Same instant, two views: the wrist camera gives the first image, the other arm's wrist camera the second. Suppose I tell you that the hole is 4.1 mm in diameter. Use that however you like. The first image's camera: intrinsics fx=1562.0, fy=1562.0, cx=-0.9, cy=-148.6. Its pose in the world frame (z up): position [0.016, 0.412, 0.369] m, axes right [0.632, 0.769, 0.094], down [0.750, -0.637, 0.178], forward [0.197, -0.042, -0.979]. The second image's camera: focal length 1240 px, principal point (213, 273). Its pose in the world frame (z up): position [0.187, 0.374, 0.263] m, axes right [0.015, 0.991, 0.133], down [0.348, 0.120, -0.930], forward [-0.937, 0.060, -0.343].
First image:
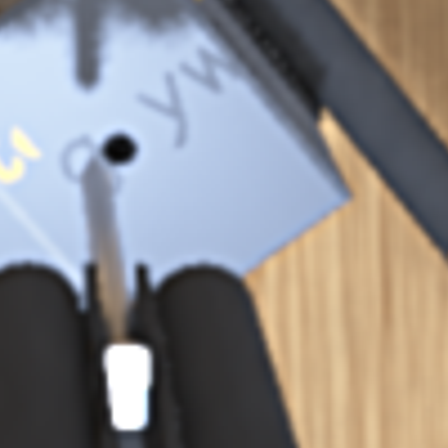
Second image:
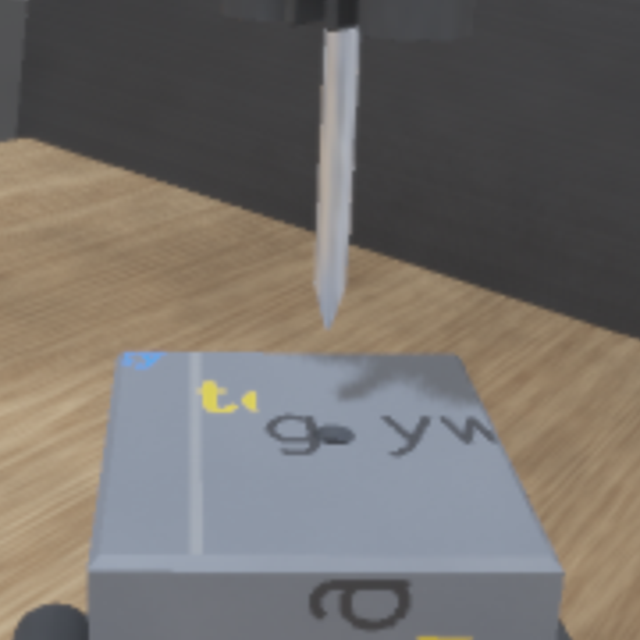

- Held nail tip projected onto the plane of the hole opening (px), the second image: (323, 411)
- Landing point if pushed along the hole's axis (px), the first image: (87, 120)
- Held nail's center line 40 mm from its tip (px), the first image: (124, 384)
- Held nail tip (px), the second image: (327, 328)
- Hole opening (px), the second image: (334, 434)
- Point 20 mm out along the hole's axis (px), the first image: (135, 240)
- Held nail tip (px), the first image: (92, 156)
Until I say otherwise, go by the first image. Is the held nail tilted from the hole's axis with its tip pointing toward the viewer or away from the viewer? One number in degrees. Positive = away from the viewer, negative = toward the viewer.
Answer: 0
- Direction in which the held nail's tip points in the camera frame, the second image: [-0.01, 0.94, 0.35]
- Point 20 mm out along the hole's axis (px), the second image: (344, 236)
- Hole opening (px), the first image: (119, 149)
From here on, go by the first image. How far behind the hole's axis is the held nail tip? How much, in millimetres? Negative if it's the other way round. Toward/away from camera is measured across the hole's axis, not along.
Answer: -4.0
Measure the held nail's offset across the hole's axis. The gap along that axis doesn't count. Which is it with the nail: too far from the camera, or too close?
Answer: Too close to the camera, 4.0 mm.
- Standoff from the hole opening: 8.9 mm
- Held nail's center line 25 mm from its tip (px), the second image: (340, 71)
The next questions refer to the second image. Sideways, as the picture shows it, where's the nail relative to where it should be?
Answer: Too far left
